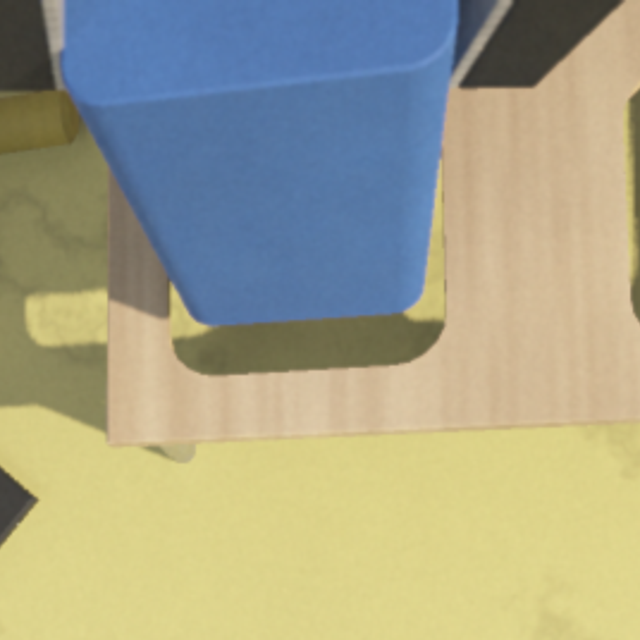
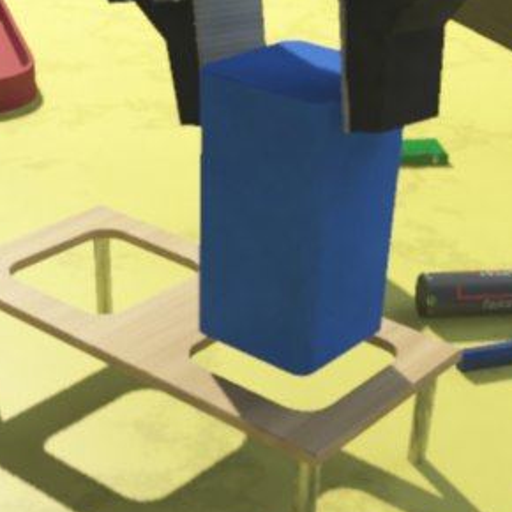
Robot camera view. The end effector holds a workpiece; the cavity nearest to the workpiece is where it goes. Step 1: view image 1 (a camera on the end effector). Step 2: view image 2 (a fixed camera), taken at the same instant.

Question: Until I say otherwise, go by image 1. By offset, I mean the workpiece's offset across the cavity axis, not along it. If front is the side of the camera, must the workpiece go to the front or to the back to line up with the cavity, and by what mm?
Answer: To the front, 2 mm.

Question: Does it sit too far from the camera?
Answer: Yes.

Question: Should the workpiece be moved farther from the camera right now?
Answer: No
